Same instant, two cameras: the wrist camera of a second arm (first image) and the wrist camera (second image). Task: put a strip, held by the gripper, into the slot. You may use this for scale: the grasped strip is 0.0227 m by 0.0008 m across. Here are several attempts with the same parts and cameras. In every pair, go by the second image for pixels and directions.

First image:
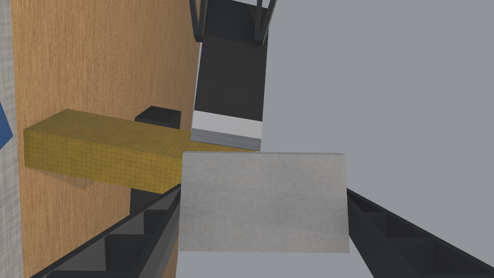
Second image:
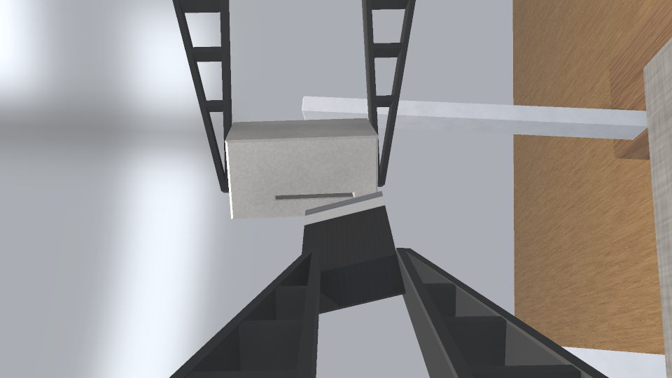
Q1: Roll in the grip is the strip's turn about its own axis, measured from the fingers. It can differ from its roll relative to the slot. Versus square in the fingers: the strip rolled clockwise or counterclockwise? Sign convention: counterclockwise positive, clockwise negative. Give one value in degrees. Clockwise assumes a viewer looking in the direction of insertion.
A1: 14
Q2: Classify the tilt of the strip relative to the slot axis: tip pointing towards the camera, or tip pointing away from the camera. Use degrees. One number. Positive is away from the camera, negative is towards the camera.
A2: -2
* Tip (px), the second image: (343, 201)
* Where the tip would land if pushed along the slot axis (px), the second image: (341, 195)
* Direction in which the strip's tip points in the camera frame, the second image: [-0.01, -0.37, 0.93]

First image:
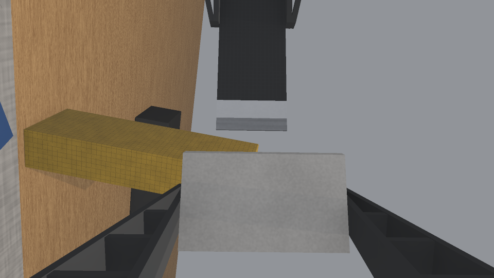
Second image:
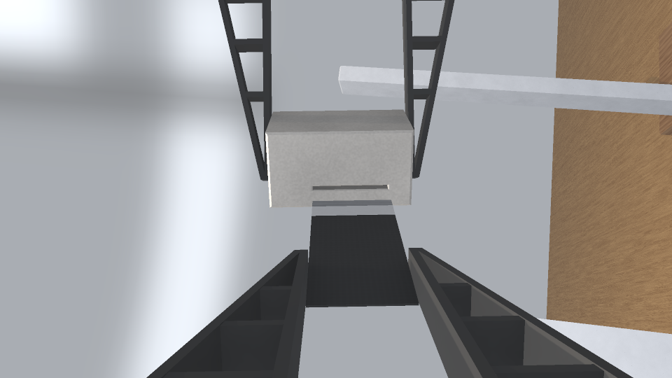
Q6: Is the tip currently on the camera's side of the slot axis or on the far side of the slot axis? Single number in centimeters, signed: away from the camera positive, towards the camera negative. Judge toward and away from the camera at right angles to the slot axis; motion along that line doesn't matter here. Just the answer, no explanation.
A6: 0.00
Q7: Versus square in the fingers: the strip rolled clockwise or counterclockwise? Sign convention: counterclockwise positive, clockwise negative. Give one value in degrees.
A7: 0
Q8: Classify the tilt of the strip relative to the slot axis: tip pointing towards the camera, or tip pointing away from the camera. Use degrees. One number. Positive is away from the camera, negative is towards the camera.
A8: 0
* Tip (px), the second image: (351, 201)
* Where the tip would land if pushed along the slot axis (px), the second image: (350, 187)
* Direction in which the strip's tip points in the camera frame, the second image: [-0.01, -0.37, 0.93]

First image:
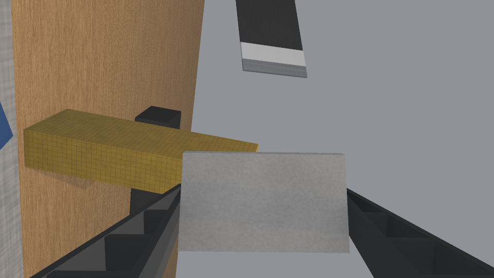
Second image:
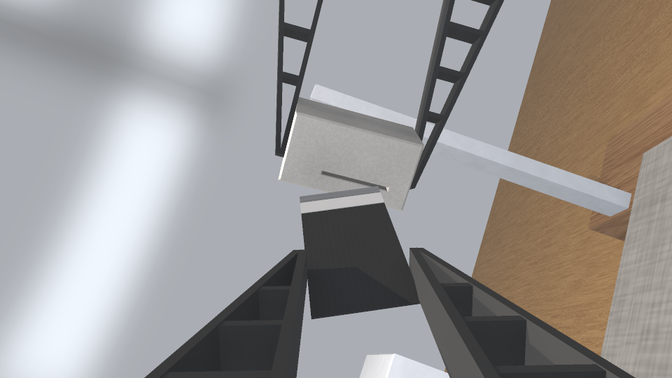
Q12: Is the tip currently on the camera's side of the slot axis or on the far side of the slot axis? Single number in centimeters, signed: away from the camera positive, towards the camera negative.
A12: -0.70
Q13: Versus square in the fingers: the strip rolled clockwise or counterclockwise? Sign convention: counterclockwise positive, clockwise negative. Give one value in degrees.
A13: 5
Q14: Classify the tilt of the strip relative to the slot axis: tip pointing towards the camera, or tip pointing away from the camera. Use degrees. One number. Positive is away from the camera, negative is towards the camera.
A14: -7
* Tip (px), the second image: (339, 192)
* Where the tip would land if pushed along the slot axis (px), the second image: (336, 163)
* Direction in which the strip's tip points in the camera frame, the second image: [-0.10, -0.44, 0.89]

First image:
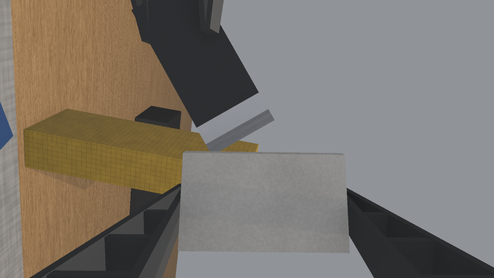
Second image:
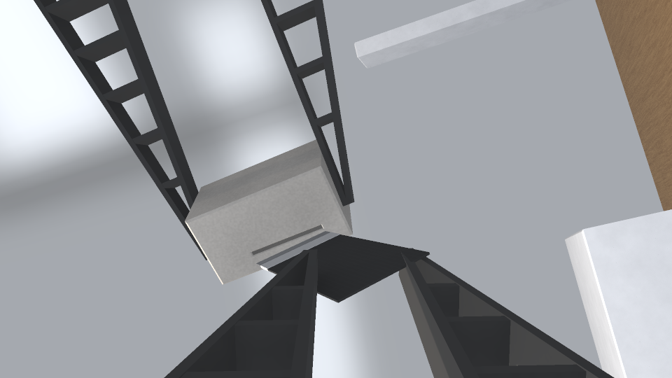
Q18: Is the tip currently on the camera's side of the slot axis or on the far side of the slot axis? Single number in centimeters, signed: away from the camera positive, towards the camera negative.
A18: -0.23
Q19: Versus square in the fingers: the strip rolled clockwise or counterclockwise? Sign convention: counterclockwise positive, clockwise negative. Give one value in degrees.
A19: 20
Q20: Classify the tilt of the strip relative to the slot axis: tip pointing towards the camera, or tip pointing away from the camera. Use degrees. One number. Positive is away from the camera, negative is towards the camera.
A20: 25
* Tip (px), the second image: (292, 248)
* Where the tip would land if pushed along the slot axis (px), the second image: (293, 234)
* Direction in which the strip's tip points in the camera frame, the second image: [-0.42, -0.01, 0.91]
